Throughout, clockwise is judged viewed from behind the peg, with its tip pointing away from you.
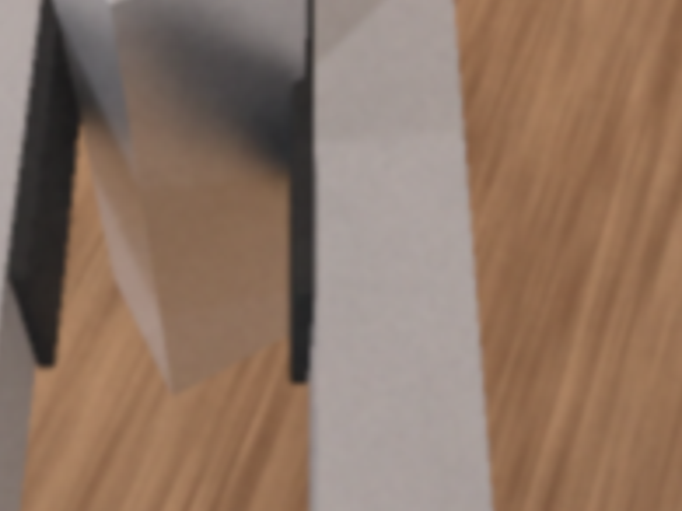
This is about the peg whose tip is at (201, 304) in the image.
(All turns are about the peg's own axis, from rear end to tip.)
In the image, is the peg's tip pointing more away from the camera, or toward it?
Away
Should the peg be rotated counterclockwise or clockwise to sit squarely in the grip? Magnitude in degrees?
Clockwise, 30 degrees
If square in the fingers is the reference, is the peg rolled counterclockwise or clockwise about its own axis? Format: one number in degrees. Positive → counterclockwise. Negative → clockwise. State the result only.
30
